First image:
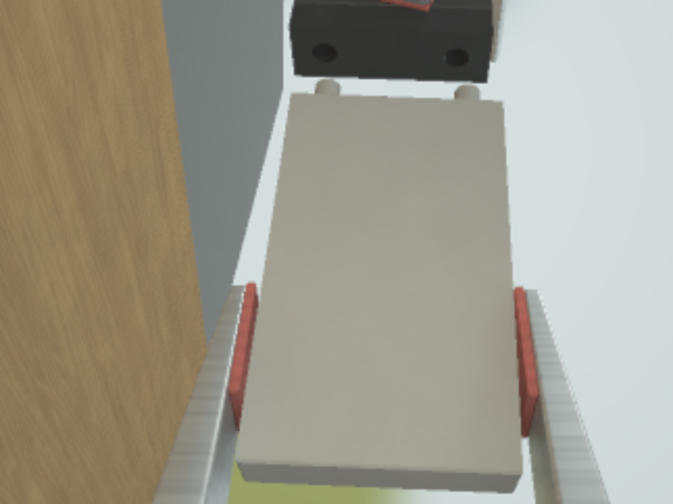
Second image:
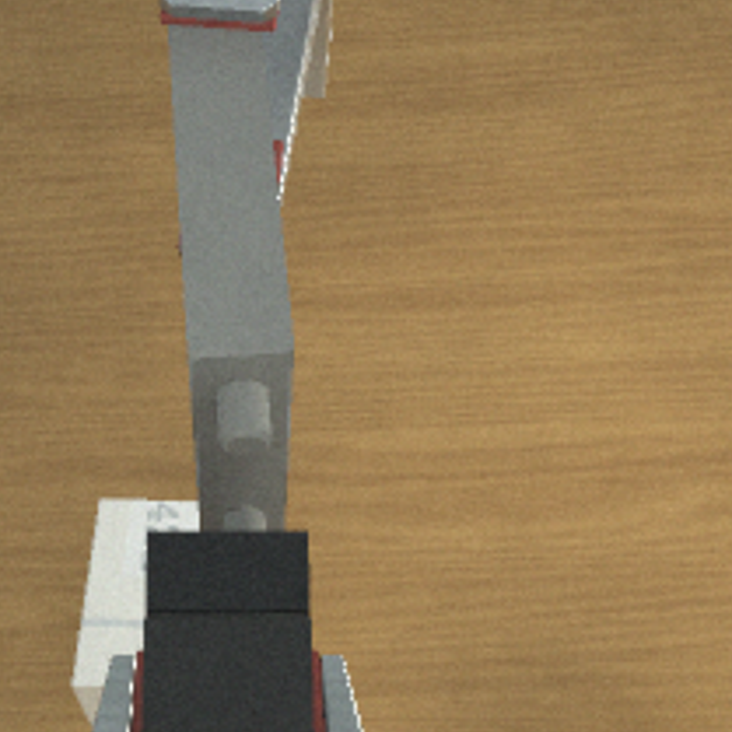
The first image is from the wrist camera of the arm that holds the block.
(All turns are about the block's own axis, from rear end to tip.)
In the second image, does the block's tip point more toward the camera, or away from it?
toward
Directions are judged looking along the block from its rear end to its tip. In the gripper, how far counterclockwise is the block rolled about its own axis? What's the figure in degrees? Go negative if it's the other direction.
0
